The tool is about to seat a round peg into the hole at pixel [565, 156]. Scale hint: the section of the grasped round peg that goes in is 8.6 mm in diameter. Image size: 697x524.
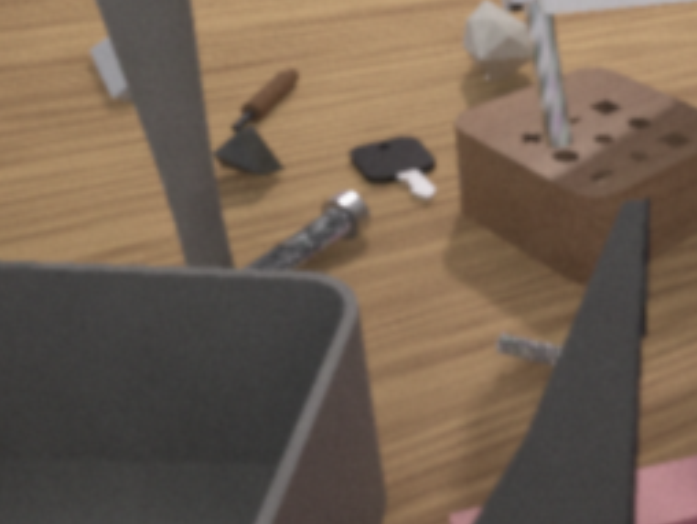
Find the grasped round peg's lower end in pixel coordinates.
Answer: (559, 144)
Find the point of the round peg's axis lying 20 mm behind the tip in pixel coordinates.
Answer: (549, 80)
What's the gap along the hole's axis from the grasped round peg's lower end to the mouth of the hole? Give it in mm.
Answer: 9 mm
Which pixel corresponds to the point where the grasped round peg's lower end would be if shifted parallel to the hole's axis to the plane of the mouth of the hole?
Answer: (559, 170)
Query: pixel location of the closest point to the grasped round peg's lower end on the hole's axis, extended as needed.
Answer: (565, 130)
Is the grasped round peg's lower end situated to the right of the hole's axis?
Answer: no
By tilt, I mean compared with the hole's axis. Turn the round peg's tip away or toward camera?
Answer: away
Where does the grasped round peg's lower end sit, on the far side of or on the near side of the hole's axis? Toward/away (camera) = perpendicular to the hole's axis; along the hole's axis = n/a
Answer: near side
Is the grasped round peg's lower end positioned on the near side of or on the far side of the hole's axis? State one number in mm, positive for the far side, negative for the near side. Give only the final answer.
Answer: -9
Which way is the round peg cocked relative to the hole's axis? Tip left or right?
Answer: right
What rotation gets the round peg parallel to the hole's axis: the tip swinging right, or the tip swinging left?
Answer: left
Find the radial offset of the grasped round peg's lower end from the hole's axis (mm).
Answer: 10 mm
